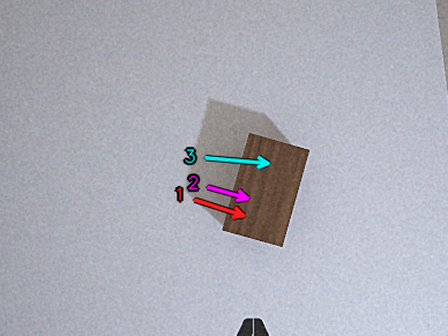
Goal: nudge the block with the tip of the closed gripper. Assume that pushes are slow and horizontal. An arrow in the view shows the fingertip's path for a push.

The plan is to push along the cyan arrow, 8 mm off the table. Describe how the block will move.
It slides, and turns clockwise by about 30° (seen from above).
